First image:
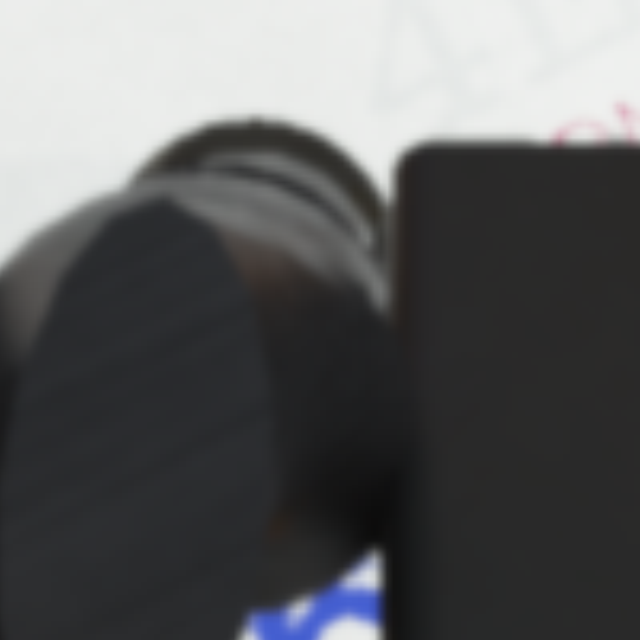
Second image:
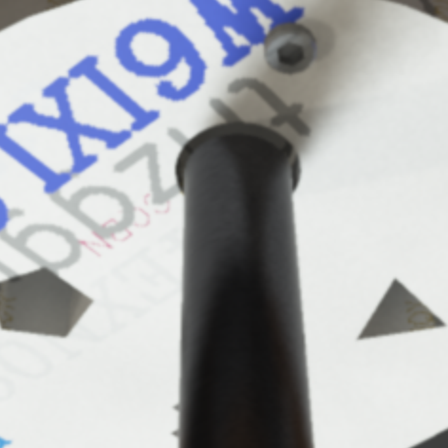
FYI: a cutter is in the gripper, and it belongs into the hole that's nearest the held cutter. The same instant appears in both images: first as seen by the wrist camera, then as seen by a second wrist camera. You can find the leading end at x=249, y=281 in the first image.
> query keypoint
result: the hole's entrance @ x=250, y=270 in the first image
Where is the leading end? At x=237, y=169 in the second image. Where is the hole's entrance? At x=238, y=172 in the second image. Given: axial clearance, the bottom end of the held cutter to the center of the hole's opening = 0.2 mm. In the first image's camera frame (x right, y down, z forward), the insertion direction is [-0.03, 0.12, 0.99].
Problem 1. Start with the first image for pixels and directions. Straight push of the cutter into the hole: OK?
Yes. It's lined up and straight, so slide it straight in.
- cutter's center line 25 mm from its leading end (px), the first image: x=236, y=307
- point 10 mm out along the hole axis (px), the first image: x=246, y=278
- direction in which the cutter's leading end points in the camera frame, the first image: [-0.03, 0.11, 0.99]
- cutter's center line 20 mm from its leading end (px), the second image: x=241, y=289
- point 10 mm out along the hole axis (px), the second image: x=240, y=228
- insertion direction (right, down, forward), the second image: [-0.12, -0.69, 0.72]
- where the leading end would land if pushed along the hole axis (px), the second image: x=237, y=168
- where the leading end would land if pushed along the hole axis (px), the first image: x=249, y=281
